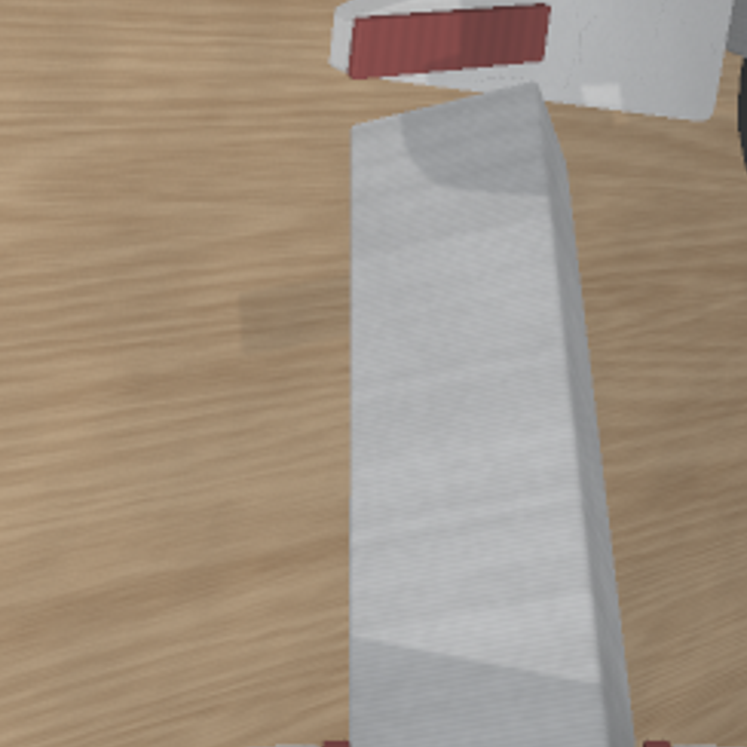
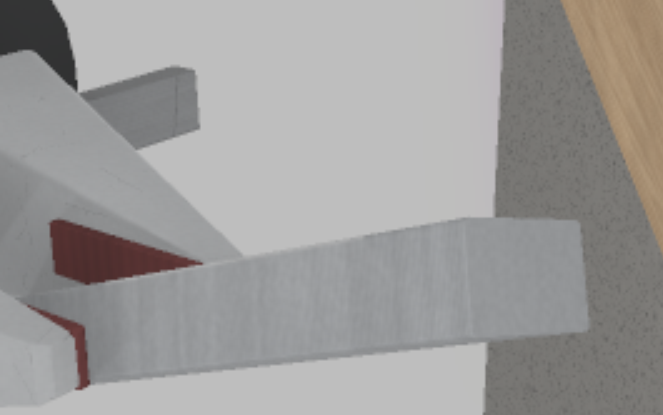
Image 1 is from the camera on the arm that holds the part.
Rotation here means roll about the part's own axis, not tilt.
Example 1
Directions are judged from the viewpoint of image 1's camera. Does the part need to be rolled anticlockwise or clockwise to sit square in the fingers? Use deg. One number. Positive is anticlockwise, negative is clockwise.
-19
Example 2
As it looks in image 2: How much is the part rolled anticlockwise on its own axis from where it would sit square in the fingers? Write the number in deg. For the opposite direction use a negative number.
-19
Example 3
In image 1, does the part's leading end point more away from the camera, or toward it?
away
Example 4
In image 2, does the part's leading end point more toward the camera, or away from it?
toward
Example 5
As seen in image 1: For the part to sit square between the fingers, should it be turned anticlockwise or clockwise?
clockwise
